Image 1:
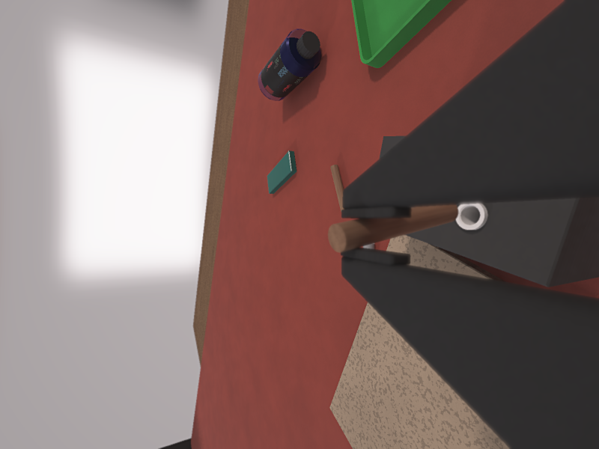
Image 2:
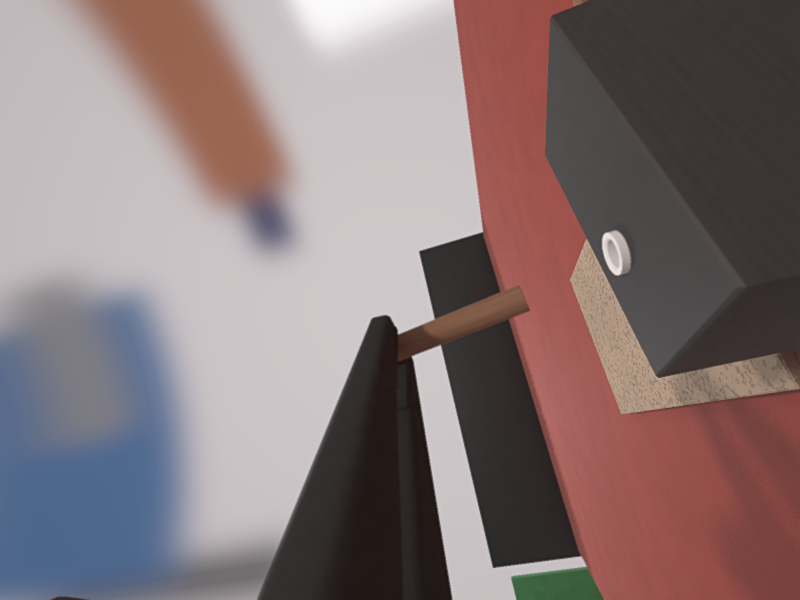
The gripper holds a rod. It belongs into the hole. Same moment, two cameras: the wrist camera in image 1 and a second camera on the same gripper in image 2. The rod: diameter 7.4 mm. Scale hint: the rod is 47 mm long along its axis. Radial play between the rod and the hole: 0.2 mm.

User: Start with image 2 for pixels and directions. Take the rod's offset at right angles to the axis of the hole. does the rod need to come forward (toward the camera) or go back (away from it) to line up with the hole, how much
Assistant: back, 5 mm
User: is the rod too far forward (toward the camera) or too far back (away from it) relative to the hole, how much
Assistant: too far forward, 5 mm
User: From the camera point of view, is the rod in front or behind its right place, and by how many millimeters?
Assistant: In front, 5 mm
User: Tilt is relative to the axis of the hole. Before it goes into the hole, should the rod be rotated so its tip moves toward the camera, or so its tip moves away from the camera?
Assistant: It should be rotated so its tip moves away from the camera.
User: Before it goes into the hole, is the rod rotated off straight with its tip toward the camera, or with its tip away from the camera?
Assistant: It's rotated with its tip toward the camera.
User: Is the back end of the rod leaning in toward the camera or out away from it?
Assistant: away
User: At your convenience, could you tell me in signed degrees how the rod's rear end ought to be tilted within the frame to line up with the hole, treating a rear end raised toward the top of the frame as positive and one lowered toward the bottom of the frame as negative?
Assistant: +8°
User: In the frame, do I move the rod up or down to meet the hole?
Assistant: up
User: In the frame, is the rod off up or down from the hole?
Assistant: down
